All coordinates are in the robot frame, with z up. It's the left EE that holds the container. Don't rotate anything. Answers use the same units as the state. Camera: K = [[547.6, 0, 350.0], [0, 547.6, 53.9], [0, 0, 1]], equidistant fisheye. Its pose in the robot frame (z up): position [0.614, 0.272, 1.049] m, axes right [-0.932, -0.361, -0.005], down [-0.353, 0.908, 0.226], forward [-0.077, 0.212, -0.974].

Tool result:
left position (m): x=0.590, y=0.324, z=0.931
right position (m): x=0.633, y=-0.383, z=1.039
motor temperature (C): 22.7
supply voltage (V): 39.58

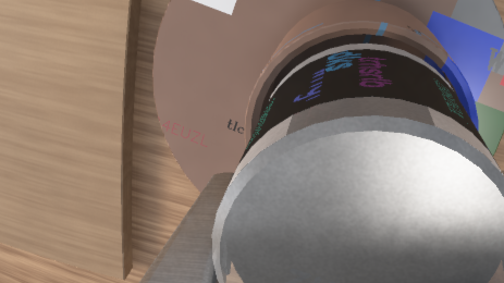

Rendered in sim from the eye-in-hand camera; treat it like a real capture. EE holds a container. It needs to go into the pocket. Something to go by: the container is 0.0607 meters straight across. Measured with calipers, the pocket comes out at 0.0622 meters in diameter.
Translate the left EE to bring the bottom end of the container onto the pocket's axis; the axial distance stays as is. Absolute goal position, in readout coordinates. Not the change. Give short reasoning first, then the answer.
Now at x=0.590, y=0.324, z=0.931
Move by x=0.001, y=0.000, z=0.000
x: 0.590 + 0.001 = 0.591
y: 0.324 + 0.000 = 0.324
z: 0.931 + 0.000 = 0.931
Answer: x=0.591, y=0.324, z=0.931
